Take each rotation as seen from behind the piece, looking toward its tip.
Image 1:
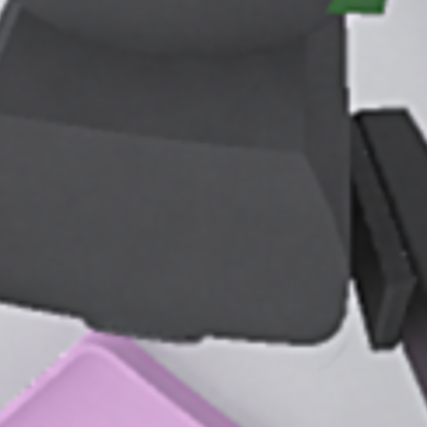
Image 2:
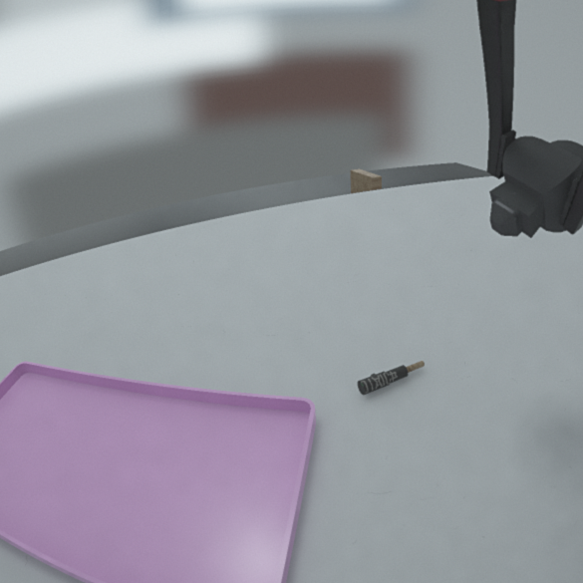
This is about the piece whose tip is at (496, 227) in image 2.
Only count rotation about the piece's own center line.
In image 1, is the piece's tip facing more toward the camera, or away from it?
away
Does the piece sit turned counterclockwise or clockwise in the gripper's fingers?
clockwise
